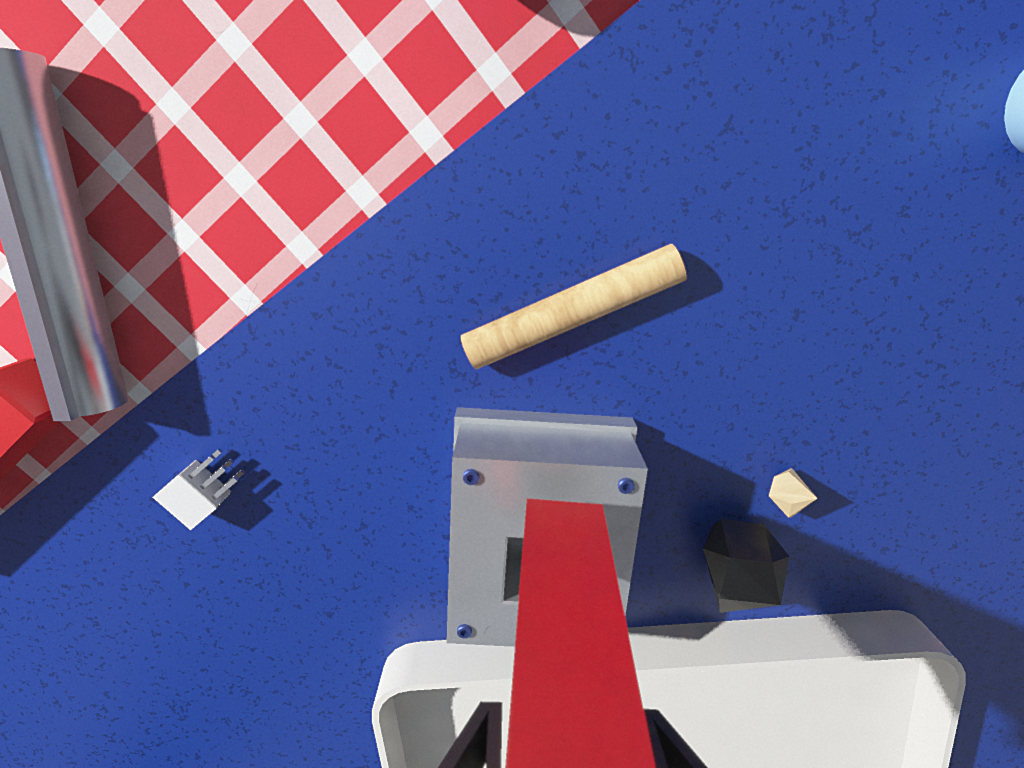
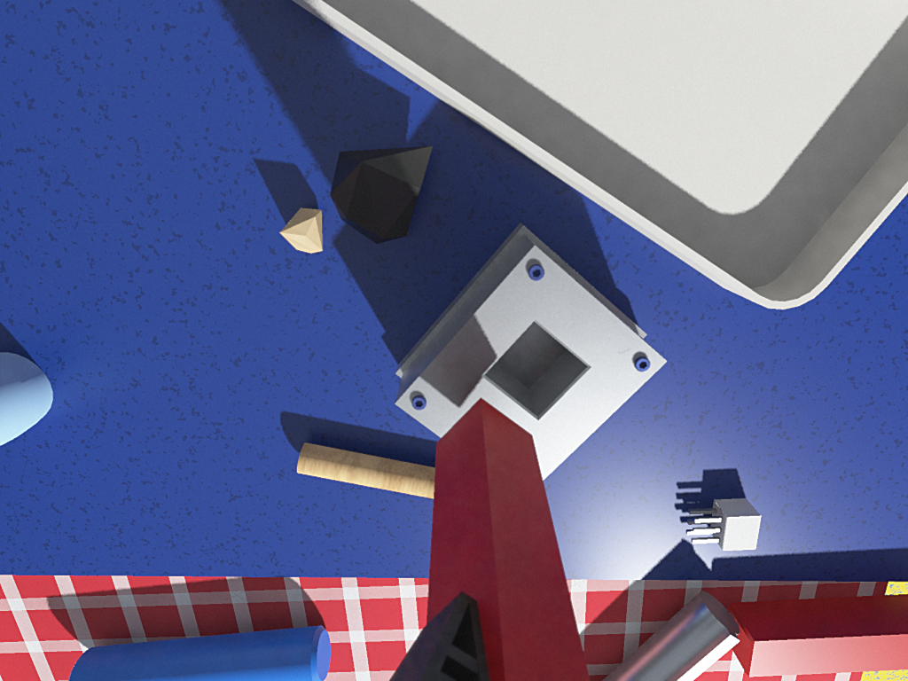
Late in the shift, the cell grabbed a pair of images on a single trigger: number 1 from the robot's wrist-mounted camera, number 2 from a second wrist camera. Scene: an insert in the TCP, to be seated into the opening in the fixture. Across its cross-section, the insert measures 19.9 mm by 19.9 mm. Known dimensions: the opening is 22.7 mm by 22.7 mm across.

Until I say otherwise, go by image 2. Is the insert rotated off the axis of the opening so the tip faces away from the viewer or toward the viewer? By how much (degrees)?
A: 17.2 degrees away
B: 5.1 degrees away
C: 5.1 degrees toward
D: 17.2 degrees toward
C

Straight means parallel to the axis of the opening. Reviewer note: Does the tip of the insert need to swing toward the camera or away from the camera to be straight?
The tip needs to swing 5.1° away from the camera.

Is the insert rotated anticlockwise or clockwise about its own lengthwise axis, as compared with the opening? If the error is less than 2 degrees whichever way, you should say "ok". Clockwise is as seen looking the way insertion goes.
ok

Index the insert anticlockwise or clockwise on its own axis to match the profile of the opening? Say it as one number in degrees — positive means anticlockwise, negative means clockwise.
-0.4

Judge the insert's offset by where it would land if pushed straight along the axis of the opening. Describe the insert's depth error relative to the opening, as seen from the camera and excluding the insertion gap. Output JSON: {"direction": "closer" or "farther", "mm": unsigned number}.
{"direction": "farther", "mm": 11}

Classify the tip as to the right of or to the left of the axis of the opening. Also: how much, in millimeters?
20 mm left

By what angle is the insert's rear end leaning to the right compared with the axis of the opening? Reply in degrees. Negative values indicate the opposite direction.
-1.1
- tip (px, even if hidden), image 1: [561, 533]
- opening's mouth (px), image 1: [543, 573]
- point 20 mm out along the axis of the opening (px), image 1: [546, 620]
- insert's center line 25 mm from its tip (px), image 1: [563, 588]
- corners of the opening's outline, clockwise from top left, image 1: [507, 538], [584, 543], [576, 606], [503, 602]
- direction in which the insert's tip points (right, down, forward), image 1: [0.06, -0.25, 0.97]
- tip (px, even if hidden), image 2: [484, 436]
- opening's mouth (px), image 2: [536, 371]
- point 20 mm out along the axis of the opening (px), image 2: [547, 399]
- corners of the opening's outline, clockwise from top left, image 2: [534, 321], [588, 367], [538, 417], [484, 375]
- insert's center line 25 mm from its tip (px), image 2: [489, 494]
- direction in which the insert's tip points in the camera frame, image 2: [0.00, -0.41, 0.91]
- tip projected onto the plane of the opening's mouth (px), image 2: [482, 416]
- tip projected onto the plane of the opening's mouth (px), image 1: [558, 508]

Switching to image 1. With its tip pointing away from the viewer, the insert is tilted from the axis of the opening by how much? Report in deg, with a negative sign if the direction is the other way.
4.5

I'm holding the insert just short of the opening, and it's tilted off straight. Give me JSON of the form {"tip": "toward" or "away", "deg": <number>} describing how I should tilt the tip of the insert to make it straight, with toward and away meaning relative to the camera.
{"tip": "toward", "deg": 4.5}
